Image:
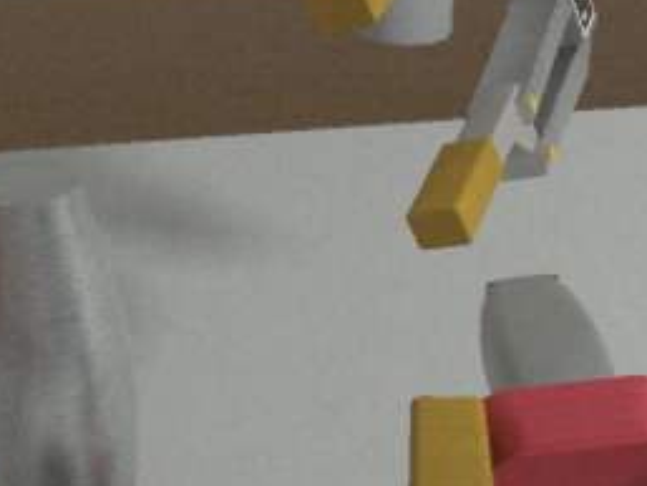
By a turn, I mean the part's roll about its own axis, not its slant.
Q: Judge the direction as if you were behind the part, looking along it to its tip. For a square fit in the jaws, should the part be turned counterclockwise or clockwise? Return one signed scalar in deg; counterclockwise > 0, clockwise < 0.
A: -6
